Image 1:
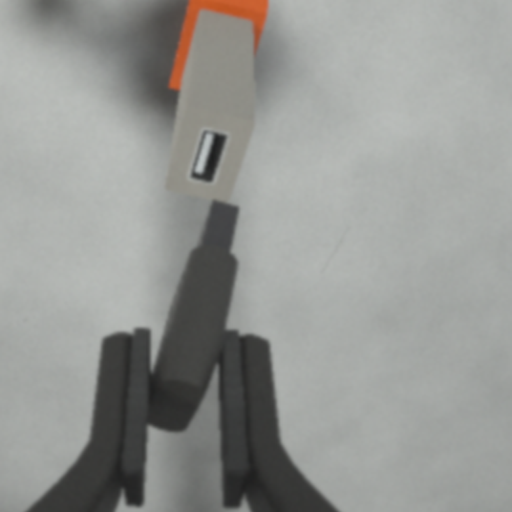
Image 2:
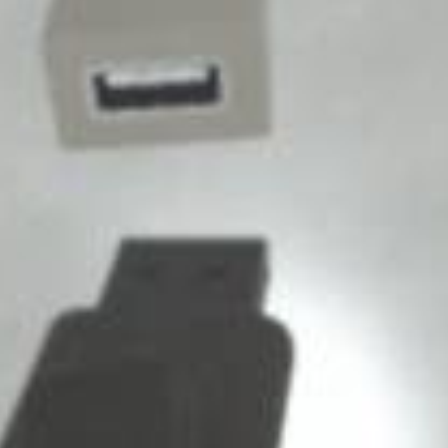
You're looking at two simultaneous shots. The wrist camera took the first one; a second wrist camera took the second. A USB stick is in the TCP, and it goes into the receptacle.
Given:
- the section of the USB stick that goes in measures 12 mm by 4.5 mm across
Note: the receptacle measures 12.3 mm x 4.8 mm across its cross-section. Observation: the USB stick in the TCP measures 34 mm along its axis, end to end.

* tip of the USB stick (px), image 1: (217, 226)
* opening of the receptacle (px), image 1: (208, 157)
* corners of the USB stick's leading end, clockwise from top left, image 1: (213, 197), (240, 205), (221, 252), (196, 245)
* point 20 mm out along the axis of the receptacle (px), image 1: (202, 226)
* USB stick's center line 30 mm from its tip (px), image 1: (179, 383)
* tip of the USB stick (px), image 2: (196, 257)
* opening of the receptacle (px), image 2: (156, 88)
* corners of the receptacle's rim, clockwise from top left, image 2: (89, 72), (218, 62), (223, 104), (96, 113)
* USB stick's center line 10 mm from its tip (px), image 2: (176, 328)
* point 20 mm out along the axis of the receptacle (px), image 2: (141, 213)
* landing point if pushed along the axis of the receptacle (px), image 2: (207, 99)
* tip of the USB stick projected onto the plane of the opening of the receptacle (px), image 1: (222, 140)
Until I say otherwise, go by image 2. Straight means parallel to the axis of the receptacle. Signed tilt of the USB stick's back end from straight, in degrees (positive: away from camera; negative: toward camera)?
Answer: -5°
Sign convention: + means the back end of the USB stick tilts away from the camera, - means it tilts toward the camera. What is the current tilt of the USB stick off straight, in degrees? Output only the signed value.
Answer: -5
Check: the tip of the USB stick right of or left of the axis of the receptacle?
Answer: right
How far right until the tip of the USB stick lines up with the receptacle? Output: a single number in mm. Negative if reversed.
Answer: -4.9
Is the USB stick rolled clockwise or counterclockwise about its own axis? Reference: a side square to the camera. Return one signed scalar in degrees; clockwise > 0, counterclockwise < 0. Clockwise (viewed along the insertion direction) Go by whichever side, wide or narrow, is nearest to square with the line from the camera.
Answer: -18
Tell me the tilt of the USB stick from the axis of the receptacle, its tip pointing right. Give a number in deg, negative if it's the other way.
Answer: 7
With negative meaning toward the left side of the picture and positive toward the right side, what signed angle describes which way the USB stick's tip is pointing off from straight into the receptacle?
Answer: +7°
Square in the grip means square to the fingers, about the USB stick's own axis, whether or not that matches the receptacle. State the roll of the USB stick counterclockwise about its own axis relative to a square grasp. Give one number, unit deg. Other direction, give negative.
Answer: -11
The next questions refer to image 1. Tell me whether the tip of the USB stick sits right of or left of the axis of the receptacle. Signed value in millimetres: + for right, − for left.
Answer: 2.5
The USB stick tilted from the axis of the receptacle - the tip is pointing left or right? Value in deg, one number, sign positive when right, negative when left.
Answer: 7
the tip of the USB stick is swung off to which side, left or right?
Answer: right
